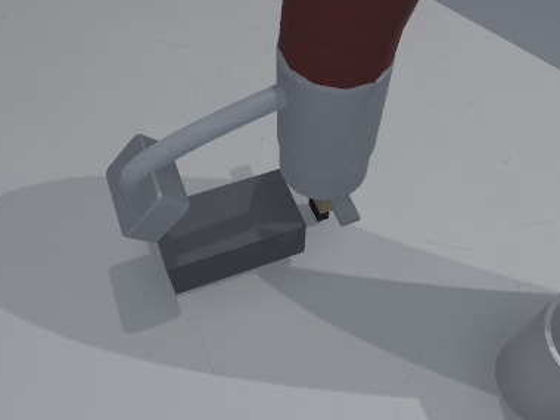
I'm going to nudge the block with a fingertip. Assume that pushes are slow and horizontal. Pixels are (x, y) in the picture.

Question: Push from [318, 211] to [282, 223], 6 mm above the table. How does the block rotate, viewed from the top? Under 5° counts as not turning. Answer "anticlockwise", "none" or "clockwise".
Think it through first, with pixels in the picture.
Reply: In the picture, it goes mostly left.
The center of mass is at [228, 230]. Projected to the push's height, it's at [229, 240].
The push's line passes through the center of mass.
Pushing left, through the center of mass, slides it with almost no turn.
Answer: none
